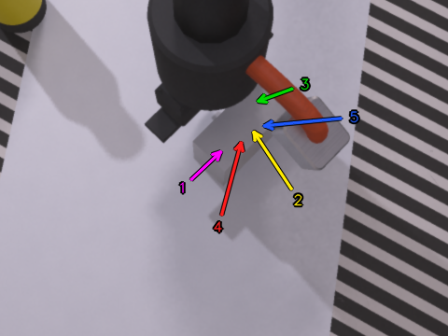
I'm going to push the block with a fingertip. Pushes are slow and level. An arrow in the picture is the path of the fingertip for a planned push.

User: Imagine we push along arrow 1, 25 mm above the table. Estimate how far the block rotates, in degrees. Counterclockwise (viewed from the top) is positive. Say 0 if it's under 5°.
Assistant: 0
